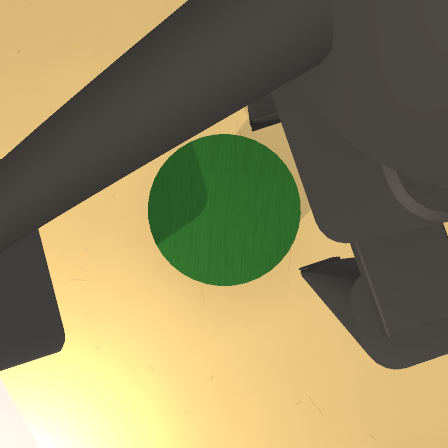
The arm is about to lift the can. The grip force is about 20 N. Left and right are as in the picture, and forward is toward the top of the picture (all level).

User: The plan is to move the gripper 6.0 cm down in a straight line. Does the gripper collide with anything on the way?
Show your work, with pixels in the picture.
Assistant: Path of the gripper's tip: [291, 194] to [278, 208]
Height above the table: 9.7 cm to 3.7 cm
Nothing is in the way.
Answer: No.
